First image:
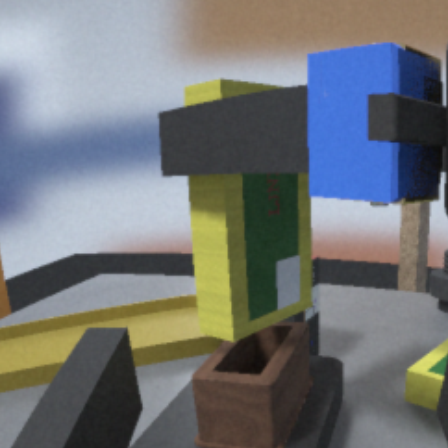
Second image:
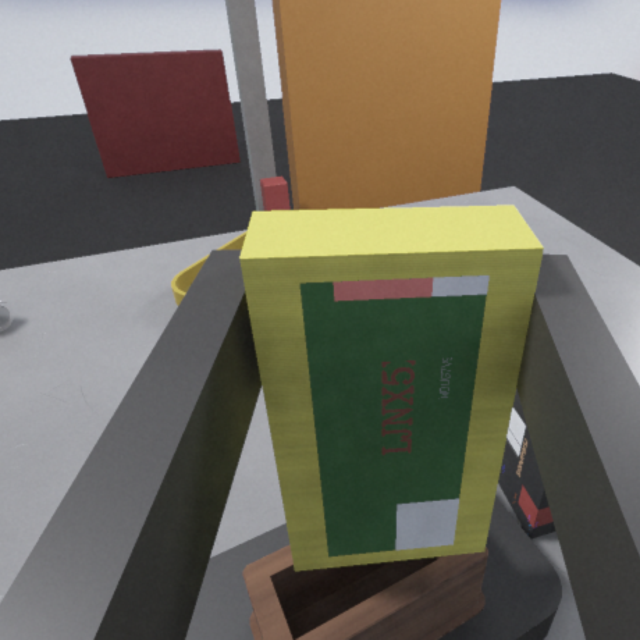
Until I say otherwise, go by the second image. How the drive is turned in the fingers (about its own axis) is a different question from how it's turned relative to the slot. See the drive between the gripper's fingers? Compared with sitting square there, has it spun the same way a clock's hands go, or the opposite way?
It has spun the opposite way to a clock's hands, by 6°.
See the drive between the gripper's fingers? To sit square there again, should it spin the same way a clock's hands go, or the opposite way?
It should spin the same way as a clock's hands, by 6°.
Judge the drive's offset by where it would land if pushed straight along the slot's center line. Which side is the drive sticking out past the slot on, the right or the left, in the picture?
right
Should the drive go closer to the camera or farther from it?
Closer
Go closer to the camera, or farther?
Closer.
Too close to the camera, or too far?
Too far.
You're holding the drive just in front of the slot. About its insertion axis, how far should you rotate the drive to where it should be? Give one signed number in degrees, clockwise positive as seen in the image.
-23°
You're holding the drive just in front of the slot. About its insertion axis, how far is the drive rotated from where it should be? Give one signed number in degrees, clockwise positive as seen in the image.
+23°
